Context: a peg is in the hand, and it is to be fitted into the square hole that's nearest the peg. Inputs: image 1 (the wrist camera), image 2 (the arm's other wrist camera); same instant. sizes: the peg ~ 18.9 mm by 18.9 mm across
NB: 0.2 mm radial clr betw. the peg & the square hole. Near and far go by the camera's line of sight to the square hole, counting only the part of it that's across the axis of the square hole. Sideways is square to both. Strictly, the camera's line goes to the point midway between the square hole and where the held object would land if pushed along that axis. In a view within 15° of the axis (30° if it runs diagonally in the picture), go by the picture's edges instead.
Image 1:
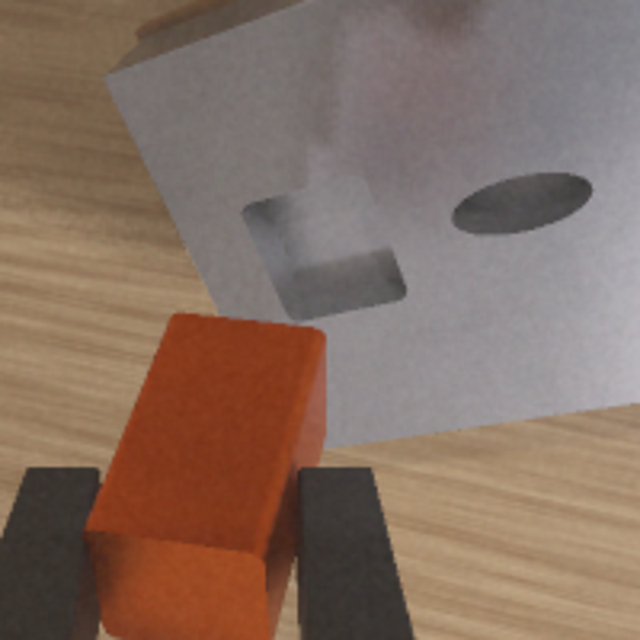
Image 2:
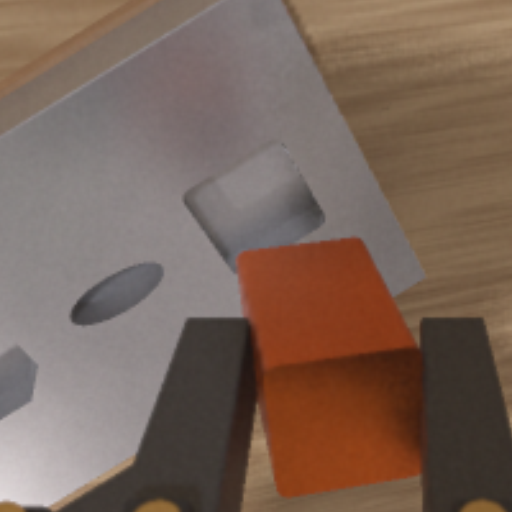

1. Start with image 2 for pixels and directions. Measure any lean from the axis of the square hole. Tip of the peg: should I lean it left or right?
Left.
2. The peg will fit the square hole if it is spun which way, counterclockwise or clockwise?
counterclockwise
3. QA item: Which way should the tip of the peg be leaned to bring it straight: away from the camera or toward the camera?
The tip should be leaned 8.3° toward the camera.
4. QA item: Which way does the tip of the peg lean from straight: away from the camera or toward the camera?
The tip leans 8.3° away from the camera.
